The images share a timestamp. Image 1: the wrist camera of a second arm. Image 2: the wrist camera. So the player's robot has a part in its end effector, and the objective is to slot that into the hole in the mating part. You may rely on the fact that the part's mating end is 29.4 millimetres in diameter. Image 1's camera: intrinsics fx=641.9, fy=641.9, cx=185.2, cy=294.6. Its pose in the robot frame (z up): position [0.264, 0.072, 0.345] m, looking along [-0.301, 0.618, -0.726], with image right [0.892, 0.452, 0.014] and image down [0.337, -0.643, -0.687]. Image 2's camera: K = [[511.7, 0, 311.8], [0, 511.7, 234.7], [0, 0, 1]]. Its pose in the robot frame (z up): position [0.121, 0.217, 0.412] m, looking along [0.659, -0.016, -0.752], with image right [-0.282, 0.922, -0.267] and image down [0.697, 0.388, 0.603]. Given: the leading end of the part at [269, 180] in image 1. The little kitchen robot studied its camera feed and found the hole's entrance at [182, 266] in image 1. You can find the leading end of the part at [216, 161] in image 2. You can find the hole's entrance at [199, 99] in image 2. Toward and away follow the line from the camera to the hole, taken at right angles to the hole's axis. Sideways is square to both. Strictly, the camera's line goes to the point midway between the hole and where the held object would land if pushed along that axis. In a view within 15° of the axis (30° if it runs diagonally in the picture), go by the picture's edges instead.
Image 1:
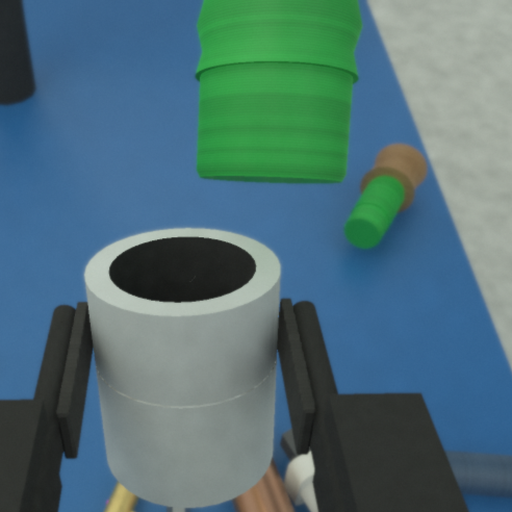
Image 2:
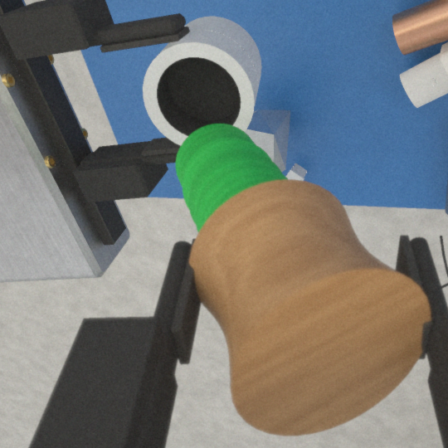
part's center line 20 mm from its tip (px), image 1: [275, 75]
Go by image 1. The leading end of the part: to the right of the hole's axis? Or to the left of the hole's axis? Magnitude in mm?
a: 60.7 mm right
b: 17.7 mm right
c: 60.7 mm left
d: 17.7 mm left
b
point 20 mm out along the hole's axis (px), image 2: [189, 119]
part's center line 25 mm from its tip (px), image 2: [235, 193]
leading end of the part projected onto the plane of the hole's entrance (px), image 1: [267, 255]
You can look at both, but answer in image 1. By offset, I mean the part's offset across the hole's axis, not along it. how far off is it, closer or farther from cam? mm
farther, 4.9 mm
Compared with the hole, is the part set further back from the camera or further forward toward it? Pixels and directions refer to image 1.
Further back
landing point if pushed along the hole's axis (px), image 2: [222, 143]
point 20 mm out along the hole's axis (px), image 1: [178, 172]
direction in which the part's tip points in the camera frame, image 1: [-0.04, 0.99, 0.14]
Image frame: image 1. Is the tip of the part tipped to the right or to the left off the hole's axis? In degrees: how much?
3° left
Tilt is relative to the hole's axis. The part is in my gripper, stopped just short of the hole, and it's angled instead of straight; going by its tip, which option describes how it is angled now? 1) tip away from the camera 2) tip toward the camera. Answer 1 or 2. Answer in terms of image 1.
2
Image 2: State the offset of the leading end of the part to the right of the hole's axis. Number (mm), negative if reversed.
13.5
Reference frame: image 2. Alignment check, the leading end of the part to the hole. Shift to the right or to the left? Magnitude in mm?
13.5 mm left
